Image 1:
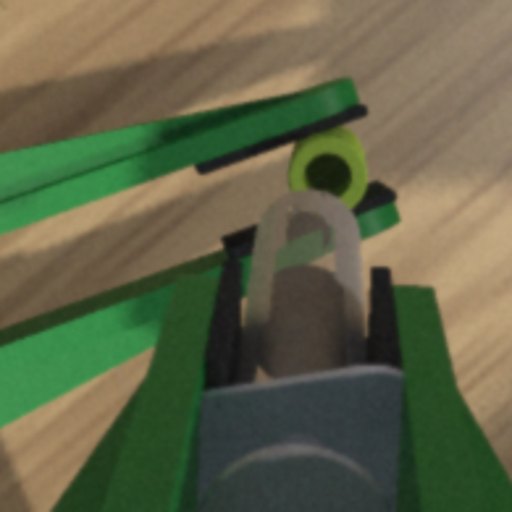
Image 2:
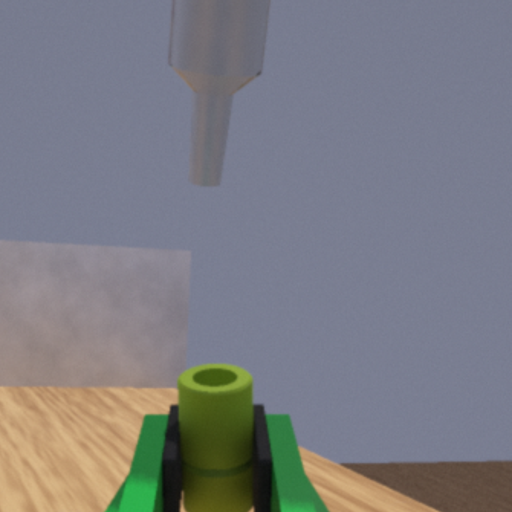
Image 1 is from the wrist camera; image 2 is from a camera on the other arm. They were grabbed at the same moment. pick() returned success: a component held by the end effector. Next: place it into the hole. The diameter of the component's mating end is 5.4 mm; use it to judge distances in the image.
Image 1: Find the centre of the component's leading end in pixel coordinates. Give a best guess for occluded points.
(309, 206)
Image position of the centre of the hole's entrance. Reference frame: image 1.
(327, 176)
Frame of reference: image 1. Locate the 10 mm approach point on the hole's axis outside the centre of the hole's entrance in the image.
(327, 185)
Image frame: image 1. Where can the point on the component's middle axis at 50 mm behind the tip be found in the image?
(303, 341)
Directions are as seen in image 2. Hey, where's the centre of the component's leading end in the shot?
(204, 182)
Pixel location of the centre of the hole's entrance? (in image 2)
(214, 377)
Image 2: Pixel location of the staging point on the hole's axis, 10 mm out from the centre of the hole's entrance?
(213, 315)
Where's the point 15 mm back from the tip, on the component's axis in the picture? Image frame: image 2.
(215, 67)
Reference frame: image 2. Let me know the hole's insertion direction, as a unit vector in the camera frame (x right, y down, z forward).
[0.02, 0.89, 0.46]
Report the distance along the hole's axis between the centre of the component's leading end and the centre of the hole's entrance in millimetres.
30 mm
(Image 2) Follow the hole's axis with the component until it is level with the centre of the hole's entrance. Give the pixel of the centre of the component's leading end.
(210, 382)
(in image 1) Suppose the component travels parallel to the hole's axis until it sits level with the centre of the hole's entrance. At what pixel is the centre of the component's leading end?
(312, 176)
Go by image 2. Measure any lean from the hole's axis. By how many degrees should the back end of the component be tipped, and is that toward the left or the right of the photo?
6.9°, toward the left.
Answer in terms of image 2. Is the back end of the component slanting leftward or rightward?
It slants rightward.
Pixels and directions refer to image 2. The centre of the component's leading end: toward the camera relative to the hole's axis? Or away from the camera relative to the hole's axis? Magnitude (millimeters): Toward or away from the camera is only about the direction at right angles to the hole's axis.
toward, 2 mm
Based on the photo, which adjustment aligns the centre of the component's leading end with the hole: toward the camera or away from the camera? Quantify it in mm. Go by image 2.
away, 2 mm
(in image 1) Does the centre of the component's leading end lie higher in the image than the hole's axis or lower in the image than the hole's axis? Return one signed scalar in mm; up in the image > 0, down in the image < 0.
0
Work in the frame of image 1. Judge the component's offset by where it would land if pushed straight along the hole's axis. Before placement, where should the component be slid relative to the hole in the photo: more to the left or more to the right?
It should be slid more to the right.
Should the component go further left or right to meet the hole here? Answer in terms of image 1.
right
